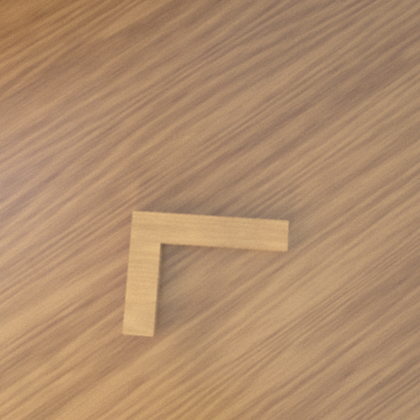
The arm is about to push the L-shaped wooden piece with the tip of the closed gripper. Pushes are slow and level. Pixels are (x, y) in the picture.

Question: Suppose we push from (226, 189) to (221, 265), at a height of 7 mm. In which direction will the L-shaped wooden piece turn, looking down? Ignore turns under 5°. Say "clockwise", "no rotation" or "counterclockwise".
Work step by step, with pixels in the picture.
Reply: In the picture, it goes mostly down.
The center of mass is at (185, 251).
The push's line passes right of the center of mass.
Pushing down, right of the center of mass, turns it clockwise.
Answer: clockwise
